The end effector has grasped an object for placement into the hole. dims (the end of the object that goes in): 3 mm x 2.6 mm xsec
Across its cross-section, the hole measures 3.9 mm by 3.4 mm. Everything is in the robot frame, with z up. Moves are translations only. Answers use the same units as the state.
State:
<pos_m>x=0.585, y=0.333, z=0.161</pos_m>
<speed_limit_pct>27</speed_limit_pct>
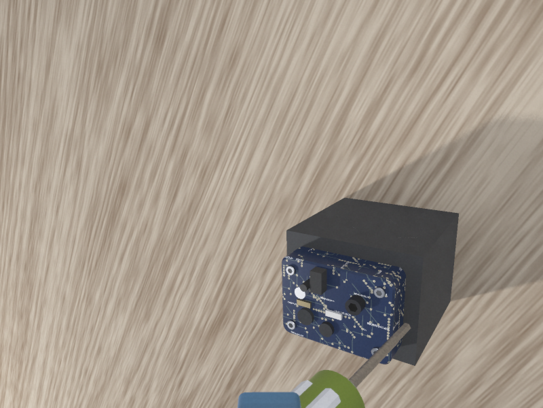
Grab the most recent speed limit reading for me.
27%

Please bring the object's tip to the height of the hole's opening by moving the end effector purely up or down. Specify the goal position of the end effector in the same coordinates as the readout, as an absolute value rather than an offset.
x=0.585, y=0.333, z=0.156
